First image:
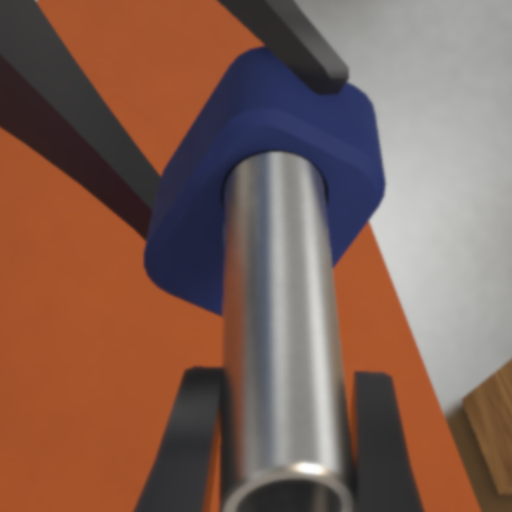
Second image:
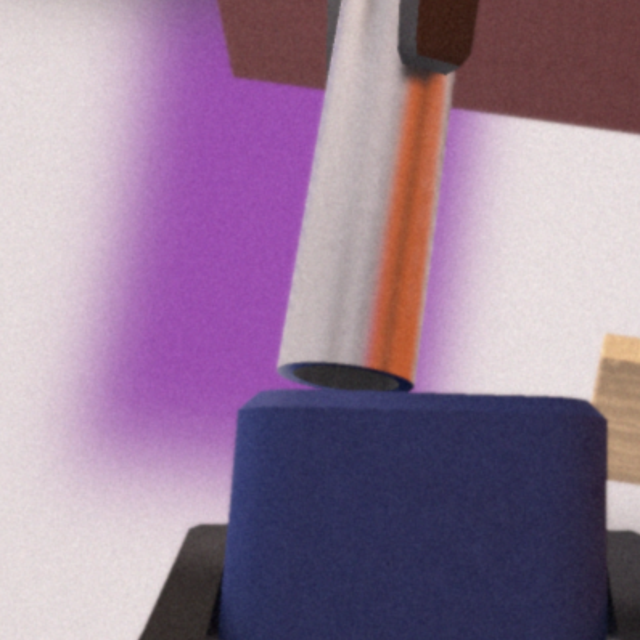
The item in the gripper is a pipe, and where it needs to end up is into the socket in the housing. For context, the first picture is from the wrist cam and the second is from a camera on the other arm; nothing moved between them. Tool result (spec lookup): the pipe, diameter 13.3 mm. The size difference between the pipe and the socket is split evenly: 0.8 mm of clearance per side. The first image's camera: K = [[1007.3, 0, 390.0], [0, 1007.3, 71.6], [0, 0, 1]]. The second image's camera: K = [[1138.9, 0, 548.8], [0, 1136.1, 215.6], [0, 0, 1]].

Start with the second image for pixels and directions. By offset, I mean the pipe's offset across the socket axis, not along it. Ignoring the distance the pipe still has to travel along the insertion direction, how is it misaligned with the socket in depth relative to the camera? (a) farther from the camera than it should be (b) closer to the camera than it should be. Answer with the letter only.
b
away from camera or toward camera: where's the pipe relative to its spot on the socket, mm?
toward camera, 1 mm
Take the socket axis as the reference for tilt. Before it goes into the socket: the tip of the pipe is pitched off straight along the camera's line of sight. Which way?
Toward the lens
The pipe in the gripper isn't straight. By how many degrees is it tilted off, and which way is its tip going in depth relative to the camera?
5°, tip toward the camera
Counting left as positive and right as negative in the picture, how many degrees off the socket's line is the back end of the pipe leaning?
-5°
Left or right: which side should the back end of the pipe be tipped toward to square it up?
Left
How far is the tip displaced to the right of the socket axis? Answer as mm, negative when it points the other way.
-2
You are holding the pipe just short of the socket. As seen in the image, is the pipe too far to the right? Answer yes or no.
No
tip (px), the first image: (274, 191)
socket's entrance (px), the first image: (274, 196)
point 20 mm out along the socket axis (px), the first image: (271, 287)
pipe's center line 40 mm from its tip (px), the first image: (285, 442)
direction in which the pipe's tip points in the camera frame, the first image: [-0.12, -0.55, 0.83]
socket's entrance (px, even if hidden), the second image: (364, 401)
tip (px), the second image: (346, 379)
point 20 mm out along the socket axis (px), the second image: (375, 204)
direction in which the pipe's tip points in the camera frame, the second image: [-0.08, 0.93, -0.36]
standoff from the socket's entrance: 2 mm
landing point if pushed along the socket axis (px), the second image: (344, 399)
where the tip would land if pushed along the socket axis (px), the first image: (274, 183)
